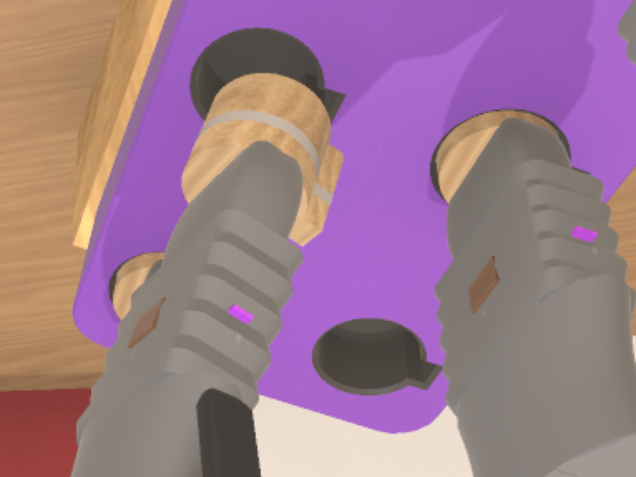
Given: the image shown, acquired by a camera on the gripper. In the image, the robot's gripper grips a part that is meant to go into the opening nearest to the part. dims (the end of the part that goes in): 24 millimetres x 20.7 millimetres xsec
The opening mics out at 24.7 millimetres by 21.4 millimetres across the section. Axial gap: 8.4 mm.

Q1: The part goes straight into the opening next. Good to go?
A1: Not yet. Swing the part's rear end 11° right and 8° to the near side, pivoting on its tip. Twist it 14° counterclockwise, as seen from its rear end. Move the part 0.30 cm left and 0.09 cm to the near side. Then guide it straight in.
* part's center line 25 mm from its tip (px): (232, 222)
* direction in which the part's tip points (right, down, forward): [0.36, -0.74, 0.58]
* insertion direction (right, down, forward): [0.18, -0.66, 0.73]
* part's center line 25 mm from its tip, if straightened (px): (265, 209)
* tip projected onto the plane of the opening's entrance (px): (273, 92)
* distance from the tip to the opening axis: 0.32 cm
